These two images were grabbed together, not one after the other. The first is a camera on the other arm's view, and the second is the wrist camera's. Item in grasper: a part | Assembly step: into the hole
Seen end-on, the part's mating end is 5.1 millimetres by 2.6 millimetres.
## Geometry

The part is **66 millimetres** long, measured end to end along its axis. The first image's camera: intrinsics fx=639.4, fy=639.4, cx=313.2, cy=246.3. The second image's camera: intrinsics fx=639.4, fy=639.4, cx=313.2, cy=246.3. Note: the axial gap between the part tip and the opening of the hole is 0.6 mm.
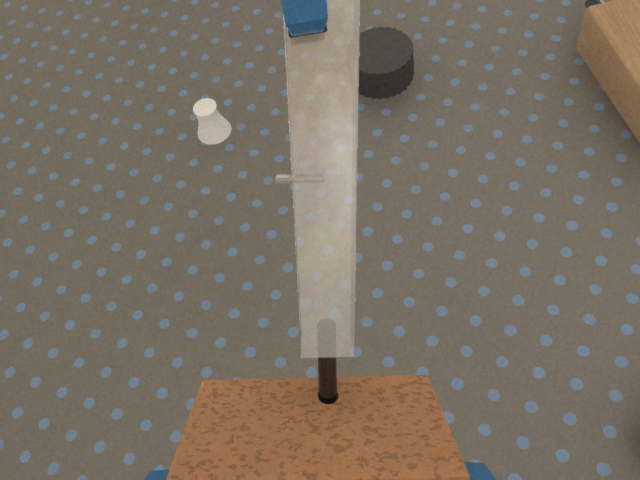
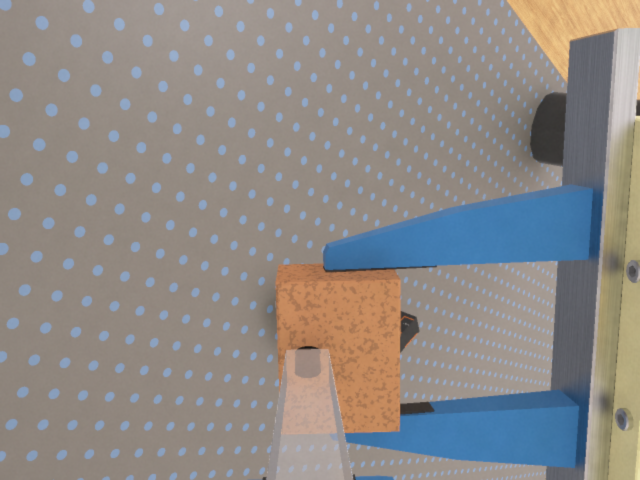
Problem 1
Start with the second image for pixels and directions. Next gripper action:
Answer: It's lined up and straight, so slide it straight in.
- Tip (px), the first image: (327,390)
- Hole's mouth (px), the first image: (328,395)
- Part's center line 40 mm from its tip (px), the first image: (322,101)
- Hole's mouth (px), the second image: (307,352)
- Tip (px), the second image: (307,353)
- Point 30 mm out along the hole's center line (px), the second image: (309,417)
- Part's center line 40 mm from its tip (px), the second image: (309,449)
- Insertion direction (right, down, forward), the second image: [-0.02, -0.20, 0.98]
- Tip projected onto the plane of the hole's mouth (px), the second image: (307,352)
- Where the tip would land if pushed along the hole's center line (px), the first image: (327,394)

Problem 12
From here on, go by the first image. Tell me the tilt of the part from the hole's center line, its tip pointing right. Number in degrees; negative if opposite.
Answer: 0
